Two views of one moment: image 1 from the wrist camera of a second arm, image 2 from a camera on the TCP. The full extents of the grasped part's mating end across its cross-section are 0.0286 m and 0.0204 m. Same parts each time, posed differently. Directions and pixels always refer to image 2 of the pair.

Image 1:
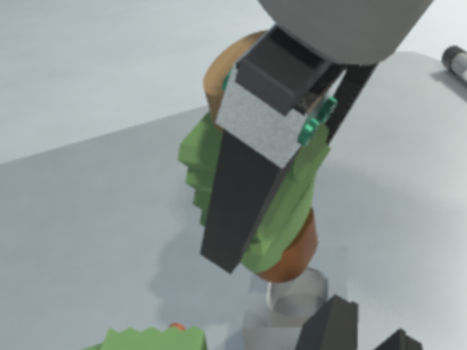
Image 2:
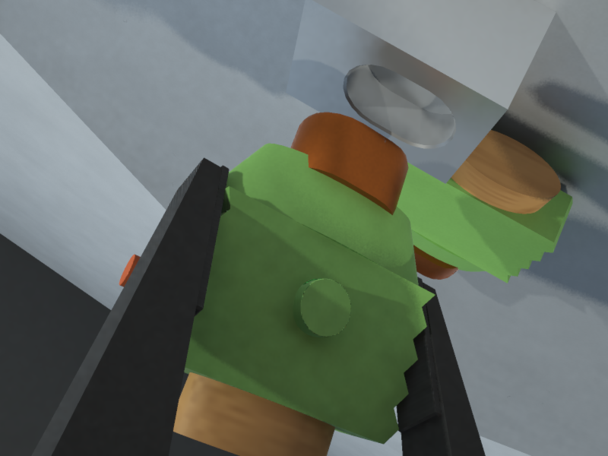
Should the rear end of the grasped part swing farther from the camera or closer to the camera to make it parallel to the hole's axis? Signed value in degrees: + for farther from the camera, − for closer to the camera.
-4
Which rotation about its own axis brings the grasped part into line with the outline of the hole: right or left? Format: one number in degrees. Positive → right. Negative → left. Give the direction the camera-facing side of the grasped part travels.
-22
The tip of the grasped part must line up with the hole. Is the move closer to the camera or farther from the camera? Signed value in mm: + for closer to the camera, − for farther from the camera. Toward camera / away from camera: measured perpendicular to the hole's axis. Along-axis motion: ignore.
4.2
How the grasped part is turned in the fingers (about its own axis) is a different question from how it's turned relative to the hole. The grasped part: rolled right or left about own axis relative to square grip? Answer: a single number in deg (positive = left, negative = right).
4
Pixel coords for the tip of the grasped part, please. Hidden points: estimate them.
(355, 144)
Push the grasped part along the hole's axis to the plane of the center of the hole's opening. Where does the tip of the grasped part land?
(377, 108)

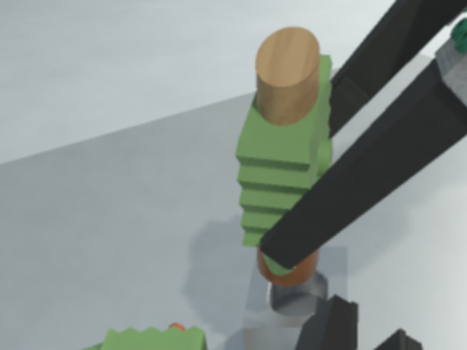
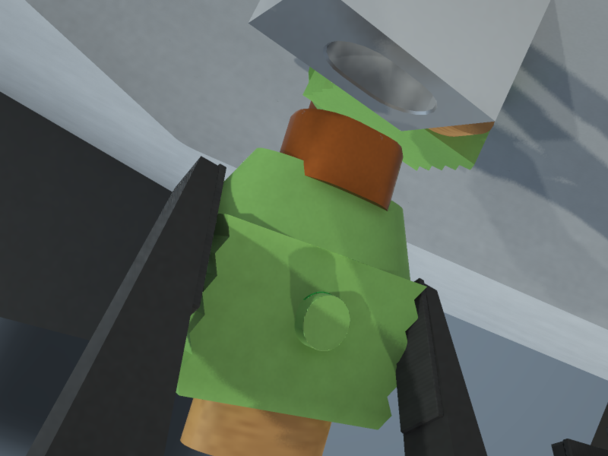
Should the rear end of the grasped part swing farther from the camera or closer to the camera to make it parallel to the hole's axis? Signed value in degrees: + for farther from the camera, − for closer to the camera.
0
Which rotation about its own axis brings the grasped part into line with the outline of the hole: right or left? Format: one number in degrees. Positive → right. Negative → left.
-5
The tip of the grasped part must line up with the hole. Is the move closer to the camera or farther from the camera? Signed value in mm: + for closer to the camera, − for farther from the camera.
2.1
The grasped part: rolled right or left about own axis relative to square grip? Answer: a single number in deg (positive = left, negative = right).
-5
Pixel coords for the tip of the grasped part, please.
(348, 133)
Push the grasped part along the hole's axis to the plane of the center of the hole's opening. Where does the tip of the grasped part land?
(374, 81)

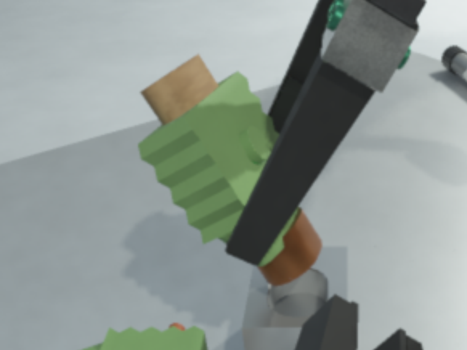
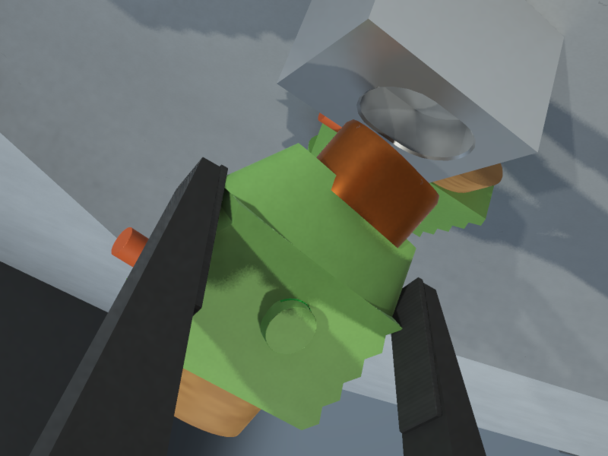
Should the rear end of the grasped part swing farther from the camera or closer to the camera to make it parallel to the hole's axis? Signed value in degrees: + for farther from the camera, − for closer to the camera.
-21
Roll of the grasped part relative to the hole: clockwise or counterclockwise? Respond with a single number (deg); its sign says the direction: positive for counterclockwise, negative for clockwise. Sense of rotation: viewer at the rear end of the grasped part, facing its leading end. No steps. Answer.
-8
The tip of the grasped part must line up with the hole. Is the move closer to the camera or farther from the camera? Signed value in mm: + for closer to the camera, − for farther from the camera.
-1.3
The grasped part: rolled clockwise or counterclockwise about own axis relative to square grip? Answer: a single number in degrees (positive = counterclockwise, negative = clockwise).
-6
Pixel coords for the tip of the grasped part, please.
(396, 159)
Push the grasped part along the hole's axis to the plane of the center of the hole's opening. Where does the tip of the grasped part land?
(408, 121)
